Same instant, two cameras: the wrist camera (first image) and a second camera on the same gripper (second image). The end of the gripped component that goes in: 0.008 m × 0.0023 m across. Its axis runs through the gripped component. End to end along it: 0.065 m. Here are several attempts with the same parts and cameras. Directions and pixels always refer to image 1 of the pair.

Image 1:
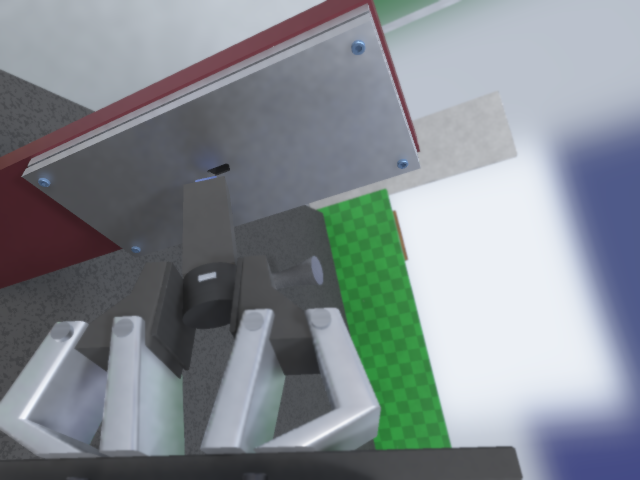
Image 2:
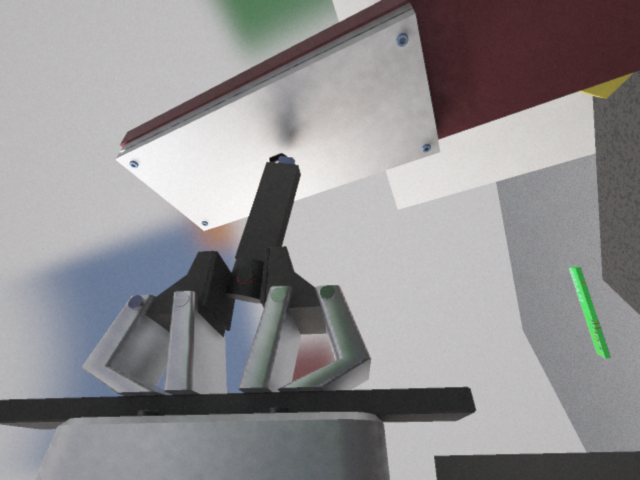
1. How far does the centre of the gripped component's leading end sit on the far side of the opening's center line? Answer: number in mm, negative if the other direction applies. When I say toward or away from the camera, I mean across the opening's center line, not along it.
4
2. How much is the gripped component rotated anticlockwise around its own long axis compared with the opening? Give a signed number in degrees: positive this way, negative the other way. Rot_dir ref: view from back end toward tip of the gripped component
-19
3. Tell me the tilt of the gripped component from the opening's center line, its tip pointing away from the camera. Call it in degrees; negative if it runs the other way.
15
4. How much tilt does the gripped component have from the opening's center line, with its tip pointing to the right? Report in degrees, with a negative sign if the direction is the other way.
-7
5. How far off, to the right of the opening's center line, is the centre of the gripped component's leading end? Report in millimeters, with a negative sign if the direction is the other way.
-4
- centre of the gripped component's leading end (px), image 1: (206, 180)

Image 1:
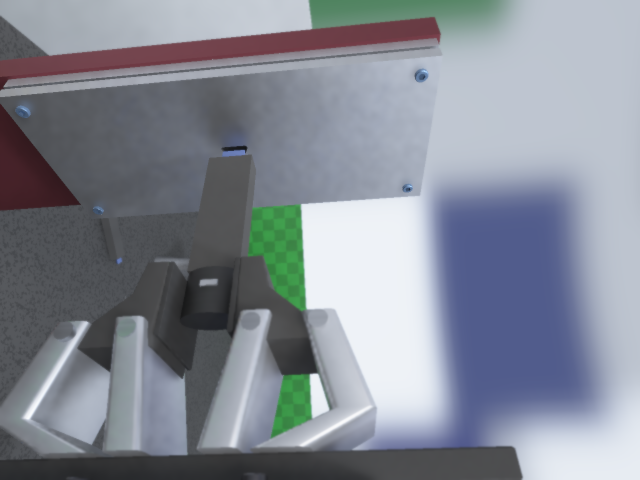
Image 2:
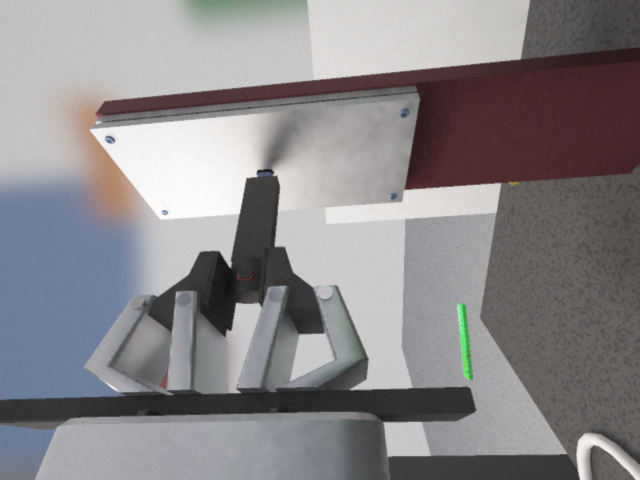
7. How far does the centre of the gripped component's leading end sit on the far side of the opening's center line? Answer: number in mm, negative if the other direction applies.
0
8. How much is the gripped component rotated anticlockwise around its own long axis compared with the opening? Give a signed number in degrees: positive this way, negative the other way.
0
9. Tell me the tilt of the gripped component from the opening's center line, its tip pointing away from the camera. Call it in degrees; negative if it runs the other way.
0
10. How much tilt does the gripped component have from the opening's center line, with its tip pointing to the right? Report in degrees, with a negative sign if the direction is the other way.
0
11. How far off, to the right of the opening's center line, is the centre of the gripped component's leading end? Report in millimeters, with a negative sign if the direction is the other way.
0
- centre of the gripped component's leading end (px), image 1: (234, 153)

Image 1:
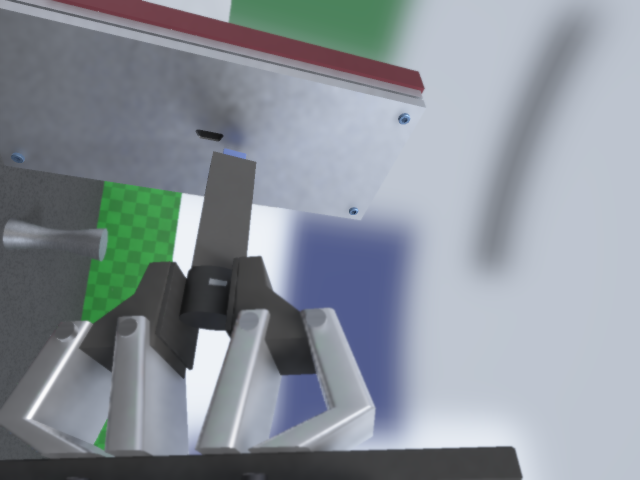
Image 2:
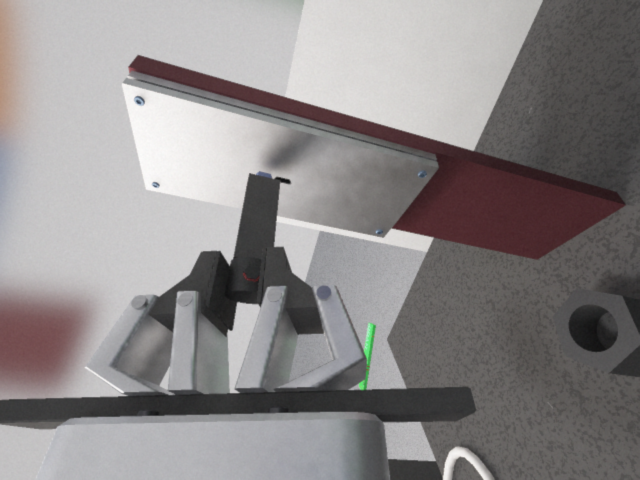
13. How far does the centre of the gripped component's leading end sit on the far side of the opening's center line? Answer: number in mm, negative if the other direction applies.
4
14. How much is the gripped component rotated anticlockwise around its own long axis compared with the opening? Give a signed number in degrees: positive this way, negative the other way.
-3
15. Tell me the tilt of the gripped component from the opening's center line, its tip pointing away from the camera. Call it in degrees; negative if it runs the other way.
-1
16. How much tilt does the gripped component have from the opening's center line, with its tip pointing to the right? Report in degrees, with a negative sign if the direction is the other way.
2
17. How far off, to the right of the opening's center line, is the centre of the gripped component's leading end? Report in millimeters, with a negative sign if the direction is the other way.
9
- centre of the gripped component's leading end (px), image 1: (234, 153)

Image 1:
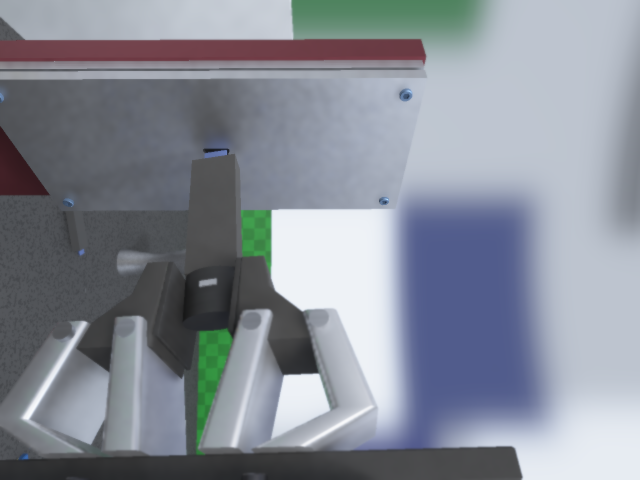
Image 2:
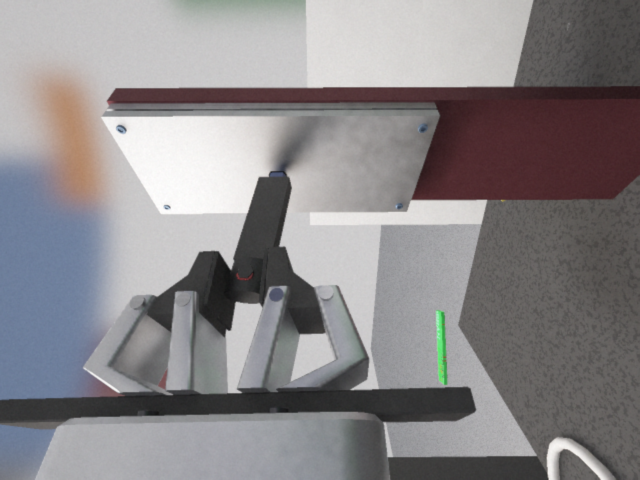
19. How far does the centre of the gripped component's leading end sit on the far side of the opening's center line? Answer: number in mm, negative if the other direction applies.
0
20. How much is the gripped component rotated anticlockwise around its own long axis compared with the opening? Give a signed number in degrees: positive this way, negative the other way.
6
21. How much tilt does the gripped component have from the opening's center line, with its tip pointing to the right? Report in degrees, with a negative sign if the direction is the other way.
-6
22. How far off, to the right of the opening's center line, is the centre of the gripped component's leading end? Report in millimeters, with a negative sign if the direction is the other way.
0
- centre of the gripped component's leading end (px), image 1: (216, 153)

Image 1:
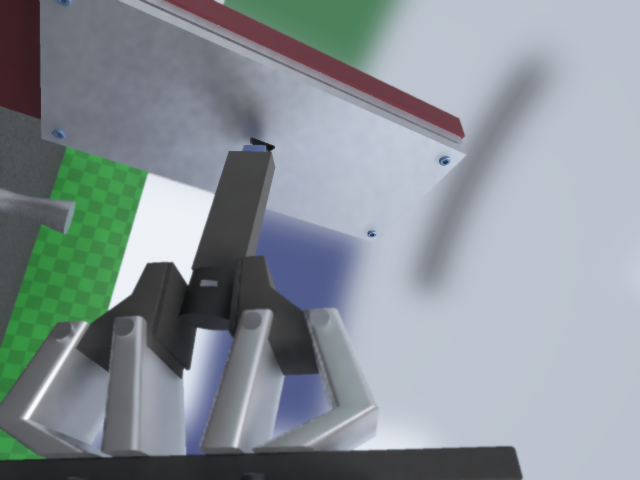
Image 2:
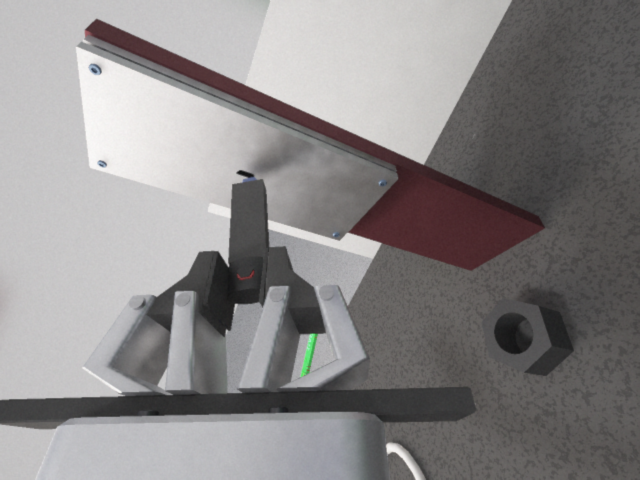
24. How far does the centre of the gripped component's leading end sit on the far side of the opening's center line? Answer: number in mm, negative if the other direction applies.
-1
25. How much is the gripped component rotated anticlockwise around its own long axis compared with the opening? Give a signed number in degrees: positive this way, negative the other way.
32
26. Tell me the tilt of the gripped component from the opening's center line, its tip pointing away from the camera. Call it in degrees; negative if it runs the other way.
-5
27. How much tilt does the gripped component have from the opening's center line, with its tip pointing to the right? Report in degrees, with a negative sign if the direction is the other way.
7
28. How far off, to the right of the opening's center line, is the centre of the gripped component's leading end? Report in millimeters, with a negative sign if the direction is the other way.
-2
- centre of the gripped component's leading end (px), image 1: (255, 147)

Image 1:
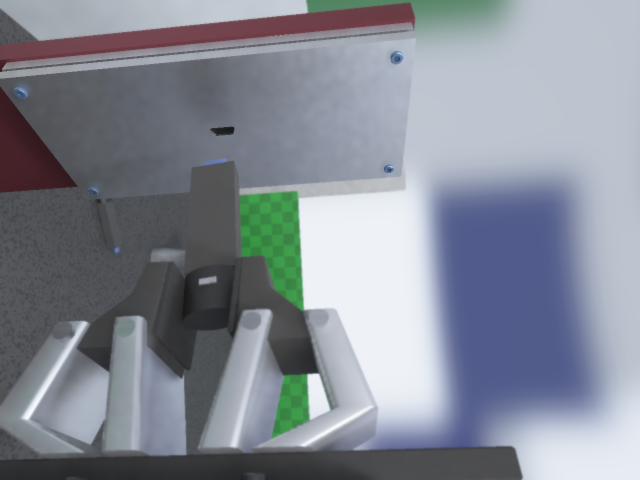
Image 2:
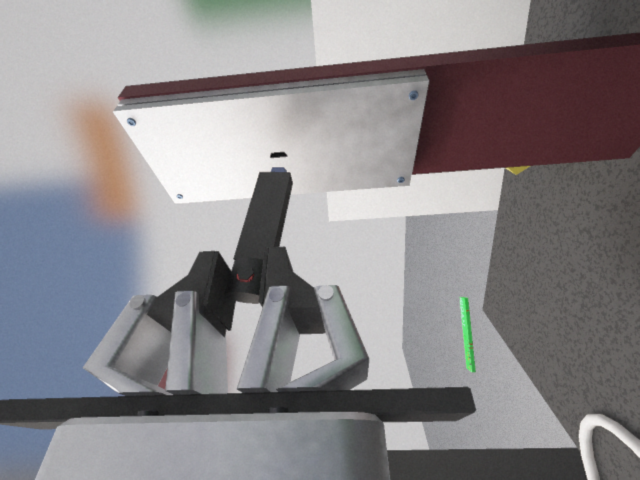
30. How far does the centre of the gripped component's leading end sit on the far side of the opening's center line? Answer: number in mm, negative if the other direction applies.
3
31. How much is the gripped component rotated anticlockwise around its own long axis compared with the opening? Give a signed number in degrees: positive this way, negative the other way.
0
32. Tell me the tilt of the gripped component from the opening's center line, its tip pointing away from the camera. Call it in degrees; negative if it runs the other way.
6
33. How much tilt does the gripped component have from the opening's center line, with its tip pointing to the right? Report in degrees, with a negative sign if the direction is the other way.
-5
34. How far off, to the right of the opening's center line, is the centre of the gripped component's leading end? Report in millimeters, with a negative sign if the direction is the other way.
-1
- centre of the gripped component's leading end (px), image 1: (215, 162)
